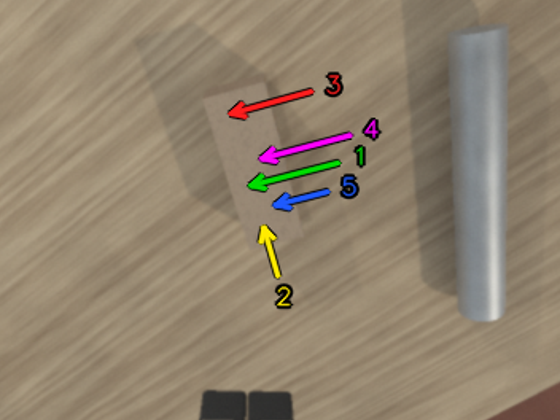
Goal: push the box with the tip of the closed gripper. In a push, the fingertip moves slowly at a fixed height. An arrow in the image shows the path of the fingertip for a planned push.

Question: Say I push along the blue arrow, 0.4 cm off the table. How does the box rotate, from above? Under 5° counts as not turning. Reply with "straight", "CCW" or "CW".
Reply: CW
